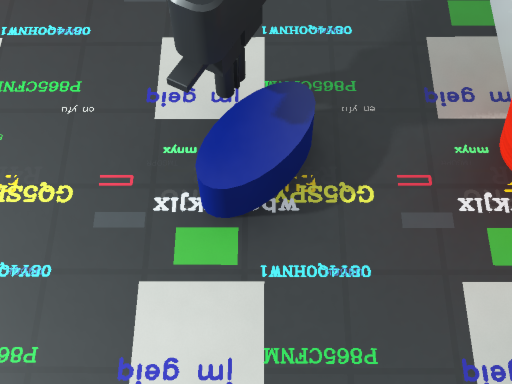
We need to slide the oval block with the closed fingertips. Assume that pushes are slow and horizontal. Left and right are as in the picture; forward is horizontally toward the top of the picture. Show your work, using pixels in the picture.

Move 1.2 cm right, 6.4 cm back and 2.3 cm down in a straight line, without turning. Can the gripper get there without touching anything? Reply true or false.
Path of the gripper's tip: (231, 84) to (250, 187)
Height above the table: 1.7 cm to -0.5 cm
After 1.9 cm, a finger hits the oval block at (235, 104).
Answer: false
